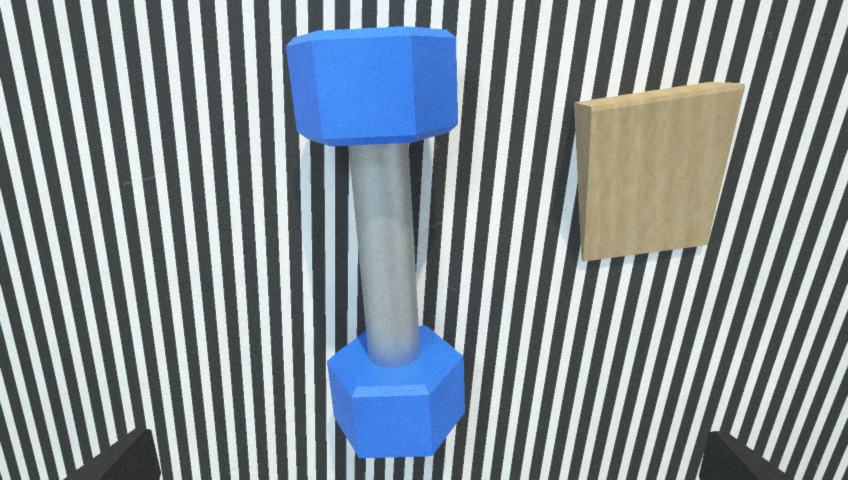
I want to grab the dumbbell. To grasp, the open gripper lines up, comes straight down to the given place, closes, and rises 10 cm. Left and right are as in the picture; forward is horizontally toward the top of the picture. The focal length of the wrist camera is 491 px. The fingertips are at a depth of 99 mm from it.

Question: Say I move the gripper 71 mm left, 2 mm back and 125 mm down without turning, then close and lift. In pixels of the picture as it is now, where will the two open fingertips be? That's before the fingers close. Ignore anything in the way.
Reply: (146, 246) and (393, 246)

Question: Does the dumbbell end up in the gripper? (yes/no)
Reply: no

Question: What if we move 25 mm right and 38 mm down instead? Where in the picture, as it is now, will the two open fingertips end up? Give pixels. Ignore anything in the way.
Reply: (320, 350) and (723, 351)

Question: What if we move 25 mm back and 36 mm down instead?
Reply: (237, 427) and (620, 429)

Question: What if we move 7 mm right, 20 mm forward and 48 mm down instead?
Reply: (258, 268) and (651, 269)

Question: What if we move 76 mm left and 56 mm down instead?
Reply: (6, 316) and (359, 317)

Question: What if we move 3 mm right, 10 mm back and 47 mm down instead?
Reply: (255, 362) and (624, 363)

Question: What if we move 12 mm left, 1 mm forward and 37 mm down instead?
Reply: (184, 346) and (589, 347)
